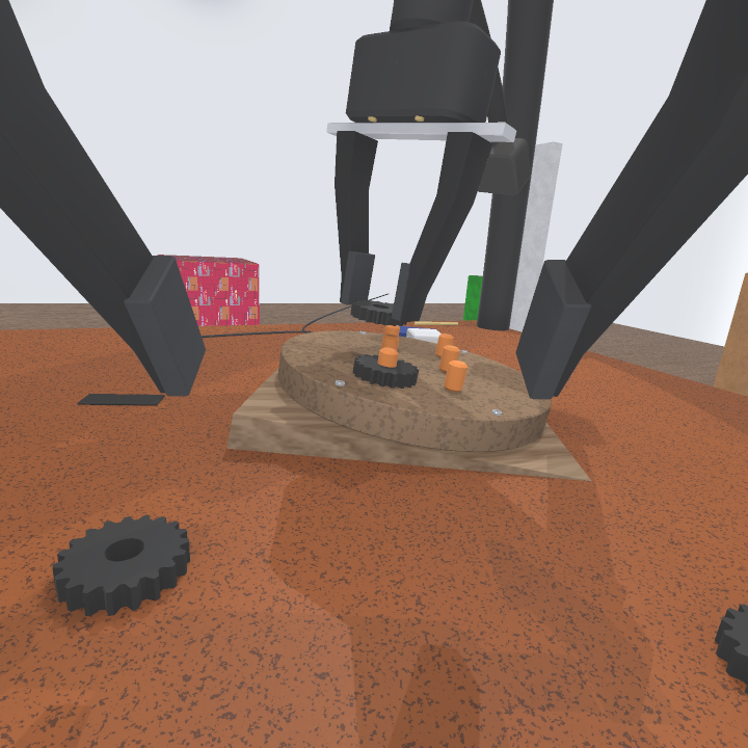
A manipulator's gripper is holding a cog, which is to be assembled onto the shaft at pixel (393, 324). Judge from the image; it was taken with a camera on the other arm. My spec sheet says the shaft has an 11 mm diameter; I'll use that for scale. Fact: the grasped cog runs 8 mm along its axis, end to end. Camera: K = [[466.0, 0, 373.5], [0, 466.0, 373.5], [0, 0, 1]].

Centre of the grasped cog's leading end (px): [378, 318]
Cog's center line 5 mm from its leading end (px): [380, 310]
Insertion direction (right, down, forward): [-0.17, 0.94, 0.28]
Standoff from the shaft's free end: 9.3 mm
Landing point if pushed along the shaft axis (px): [376, 332]
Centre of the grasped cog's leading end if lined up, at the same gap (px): [395, 312]
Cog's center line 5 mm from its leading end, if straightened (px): [380, 310]
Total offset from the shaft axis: 39.5 mm
